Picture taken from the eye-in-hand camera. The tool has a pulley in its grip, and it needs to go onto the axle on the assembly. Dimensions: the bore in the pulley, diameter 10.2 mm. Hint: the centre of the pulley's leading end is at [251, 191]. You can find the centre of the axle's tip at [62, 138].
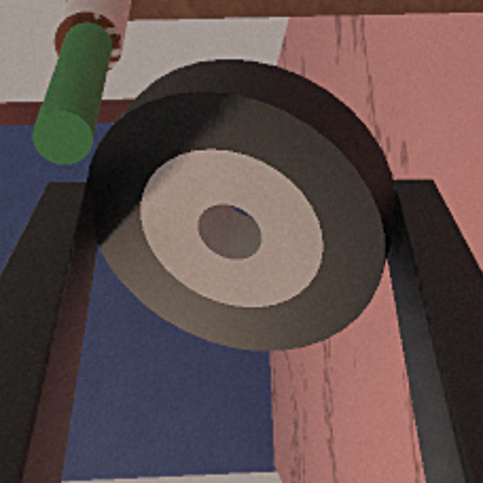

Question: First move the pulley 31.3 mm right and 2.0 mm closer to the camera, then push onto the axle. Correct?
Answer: Not yet. That move goes the wrong way. Swing the pulley's tail end 19 degrees right and 7 degrees closer to the camera, pivoting on its leading end. Move the pulley 31.3 mm left and 2.0 mm closer to the camera. Then slide it straight on.
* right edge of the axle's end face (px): [92, 140]
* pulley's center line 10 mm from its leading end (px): [232, 226]
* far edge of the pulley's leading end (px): [240, 300]
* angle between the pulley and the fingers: 18 degrees
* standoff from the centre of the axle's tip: 10.1 mm
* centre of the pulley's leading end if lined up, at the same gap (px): [55, 166]
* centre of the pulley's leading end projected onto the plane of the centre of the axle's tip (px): [248, 162]
